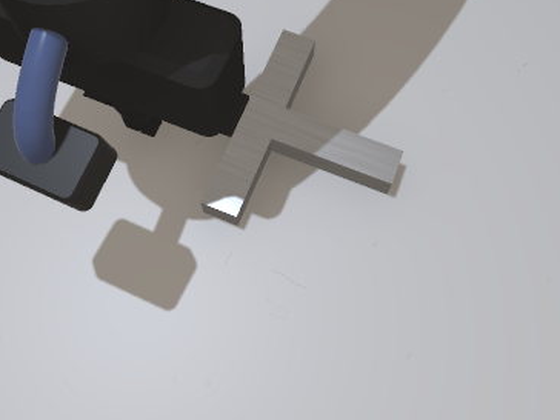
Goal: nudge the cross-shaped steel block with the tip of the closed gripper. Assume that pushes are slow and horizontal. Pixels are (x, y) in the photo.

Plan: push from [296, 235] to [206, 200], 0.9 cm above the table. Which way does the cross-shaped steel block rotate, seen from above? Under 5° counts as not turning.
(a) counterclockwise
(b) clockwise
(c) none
b
